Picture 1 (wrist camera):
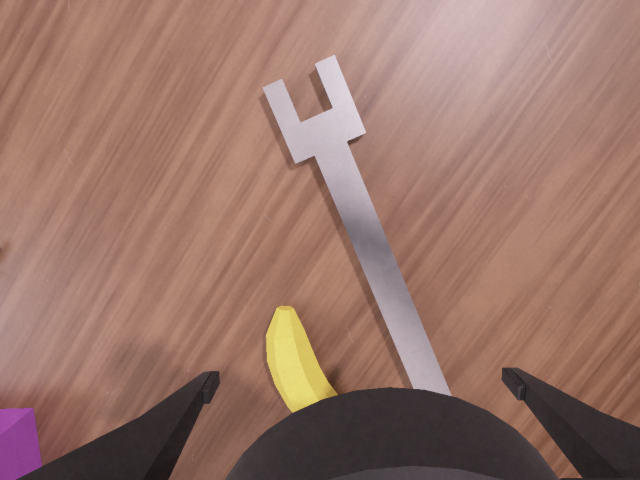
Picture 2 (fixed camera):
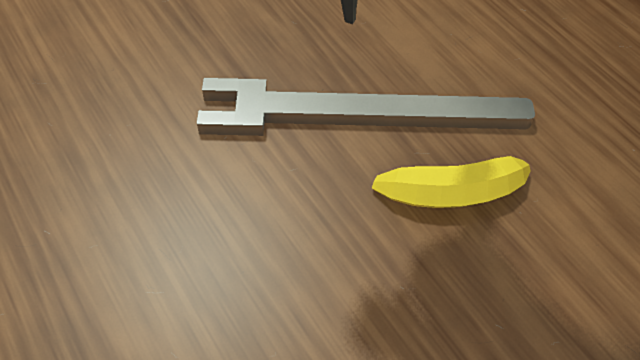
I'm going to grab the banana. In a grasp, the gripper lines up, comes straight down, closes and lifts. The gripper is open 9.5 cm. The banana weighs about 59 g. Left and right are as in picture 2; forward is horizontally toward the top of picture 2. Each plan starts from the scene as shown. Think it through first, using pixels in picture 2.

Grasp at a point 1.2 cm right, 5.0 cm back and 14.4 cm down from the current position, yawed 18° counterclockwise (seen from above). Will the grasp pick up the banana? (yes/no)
Open fingertips: [381, 235] and [386, 128]
Their height above the table: 1.5 cm
Way in: clear.
The fingers overlap it by 0.3 cm from their tips.
They meet a corner or a slope.
That's too steep for friction to hold.
Answer: no

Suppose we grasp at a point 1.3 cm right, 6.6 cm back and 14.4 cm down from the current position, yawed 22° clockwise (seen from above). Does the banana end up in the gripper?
Open fingertips: [340, 237] and [429, 159]
Their height above the table: 1.5 cm
Way in: clear.
The fingers overlap it by 1.2 cm from their tips.
They meet a corner or a slope.
That's too steep for friction to hold.
Answer: No.
